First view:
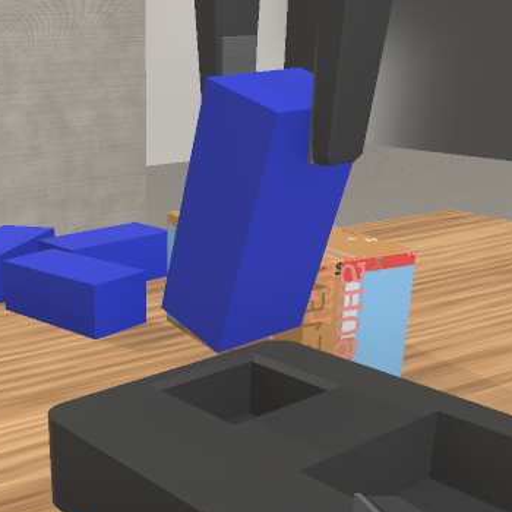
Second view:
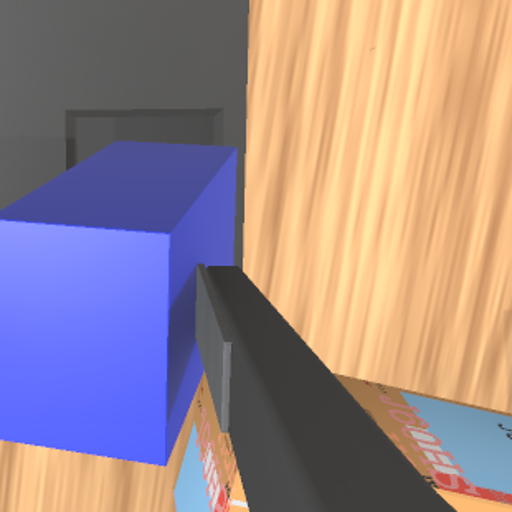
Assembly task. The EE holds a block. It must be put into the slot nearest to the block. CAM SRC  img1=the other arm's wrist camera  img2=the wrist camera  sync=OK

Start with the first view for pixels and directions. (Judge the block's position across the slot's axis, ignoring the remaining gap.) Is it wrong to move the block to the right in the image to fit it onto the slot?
No
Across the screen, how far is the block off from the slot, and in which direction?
5 mm to the left
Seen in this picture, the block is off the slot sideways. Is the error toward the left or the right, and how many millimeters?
Toward the left, 5 mm
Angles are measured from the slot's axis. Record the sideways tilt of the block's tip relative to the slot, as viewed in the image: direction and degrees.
Left, 11°
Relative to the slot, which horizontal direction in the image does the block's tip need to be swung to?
Right
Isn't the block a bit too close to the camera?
No
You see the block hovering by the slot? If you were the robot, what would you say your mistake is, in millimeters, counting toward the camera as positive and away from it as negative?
-3 mm
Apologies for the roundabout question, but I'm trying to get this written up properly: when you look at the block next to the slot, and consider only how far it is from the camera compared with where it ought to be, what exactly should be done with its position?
Move it closer to the camera
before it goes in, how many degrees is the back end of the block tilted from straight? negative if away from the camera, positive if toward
+13°
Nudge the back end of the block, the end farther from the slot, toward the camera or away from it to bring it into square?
Away from it
